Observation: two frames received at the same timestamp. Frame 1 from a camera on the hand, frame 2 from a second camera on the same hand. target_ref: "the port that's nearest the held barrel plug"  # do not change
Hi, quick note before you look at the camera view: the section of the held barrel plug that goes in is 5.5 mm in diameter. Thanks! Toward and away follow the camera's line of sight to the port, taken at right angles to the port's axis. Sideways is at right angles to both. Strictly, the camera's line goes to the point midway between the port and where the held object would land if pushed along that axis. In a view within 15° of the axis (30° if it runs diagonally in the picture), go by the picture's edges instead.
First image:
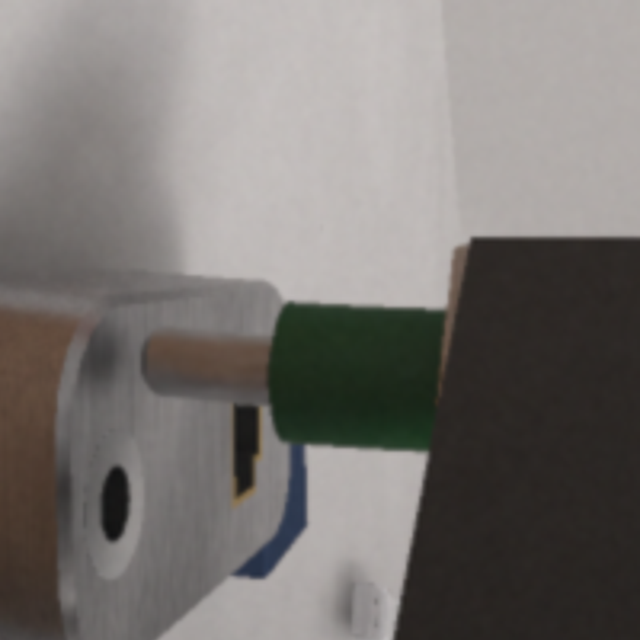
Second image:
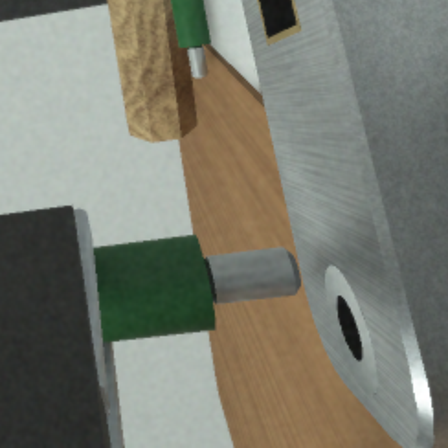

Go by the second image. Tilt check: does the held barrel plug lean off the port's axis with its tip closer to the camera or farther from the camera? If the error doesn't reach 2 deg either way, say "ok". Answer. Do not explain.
ok

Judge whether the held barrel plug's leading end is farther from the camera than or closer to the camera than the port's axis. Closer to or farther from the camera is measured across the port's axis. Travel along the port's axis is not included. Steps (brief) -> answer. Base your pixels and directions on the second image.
The second image: tip at [295, 269], port at [349, 327]
The first image: tip at [149, 359], port at [115, 503]
Let g be the gap along the axis, d the offset away from the second image's camera, and s the offset downward in the second image
s ≈ -6.3 mm
In the second image it looks 4.0 mm out along the axis: 0.97 g + 0.26 d + 0.01 s = 4.0
In the first image it looks -11.6 mm across the axis (down is positive): -0.85 d + 0.52 s = -11.6
Solving: g = 1.6 mm, d = 9.8 mm
So: Farther
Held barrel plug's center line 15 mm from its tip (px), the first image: [340, 375]
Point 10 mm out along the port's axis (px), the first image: [242, 520]
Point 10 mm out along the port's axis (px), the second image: [251, 338]
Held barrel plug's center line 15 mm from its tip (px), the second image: [172, 284]
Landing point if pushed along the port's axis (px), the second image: [308, 268]
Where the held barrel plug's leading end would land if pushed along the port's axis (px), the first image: [130, 357]
